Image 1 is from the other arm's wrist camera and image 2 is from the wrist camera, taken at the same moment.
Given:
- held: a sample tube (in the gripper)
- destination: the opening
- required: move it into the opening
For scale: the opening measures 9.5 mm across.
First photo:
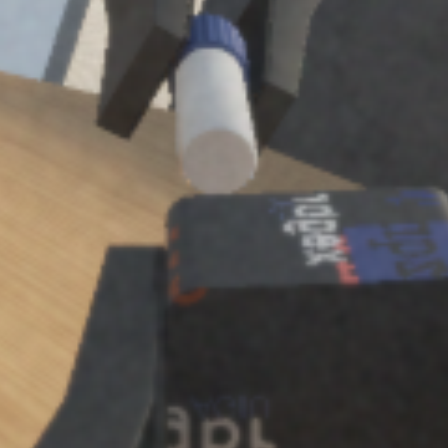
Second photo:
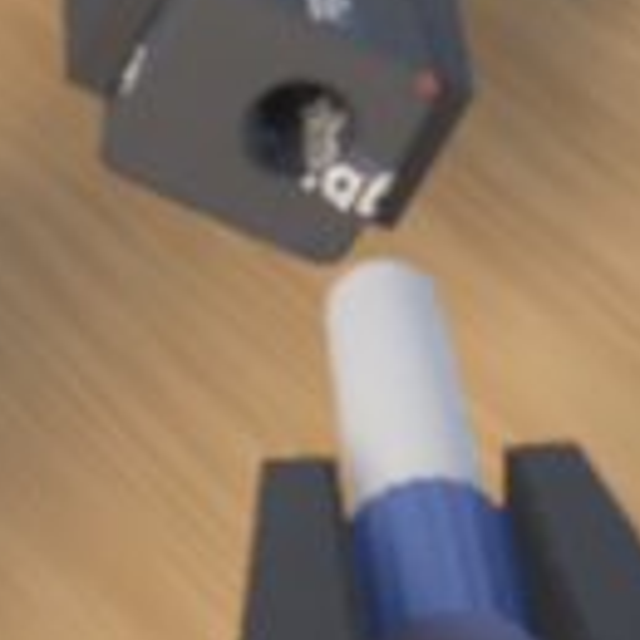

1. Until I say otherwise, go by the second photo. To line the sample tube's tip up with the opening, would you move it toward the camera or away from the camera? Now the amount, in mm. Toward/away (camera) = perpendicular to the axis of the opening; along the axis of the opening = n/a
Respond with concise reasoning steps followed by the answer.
The second photo: tip at (381, 305), opening at (301, 134)
The first photo: tip at (218, 162), opening at (276, 294)
Let g be the gap along the axis, d the offset away from the second photo's camera, and s the offset to the right in the second photo
s ≈ 4.4 mm
In the second photo it looks 13.6 mm out along the axis: 0.4 g + 0.92 d - 0.03 s = 13.6
In the first photo it looks 15.2 mm out along the axis: 0.4 g - 0.65 d + 0.64 s = 15.2
Solving: g = 32.4 mm, d = 0.9 mm
Final answer: Toward, 0.9 mm
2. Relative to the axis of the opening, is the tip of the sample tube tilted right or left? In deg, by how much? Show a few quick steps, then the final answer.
Tip at (381, 305)
30 mm back along its center line: (422, 524)
If it were straight, that would be at (419, 524)
The difference has a component of 2.6 px right
At about 16.07 px/mm, that's 2.6 / 16.07 = 0.2 mm
Its back end leans asin(0.2 / 30) = 0° that way
Final answer: 0°
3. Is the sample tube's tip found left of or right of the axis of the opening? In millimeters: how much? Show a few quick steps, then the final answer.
Tip at (381, 305), opening at (301, 134)
Gap along the axis ≈ 32.3 mm
Pushed straight in, it lands at (351, 136)
Its miss has a component of 49.3 px right
Scale that way ≈ 11.29 px/mm
Offset = 49.3 / 11.29 = 4.4 mm
Final answer: Right, 4.4 mm
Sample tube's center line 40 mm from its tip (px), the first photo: (206, 64)
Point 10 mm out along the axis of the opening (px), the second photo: (306, 181)
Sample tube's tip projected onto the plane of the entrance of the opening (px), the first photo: (230, 277)
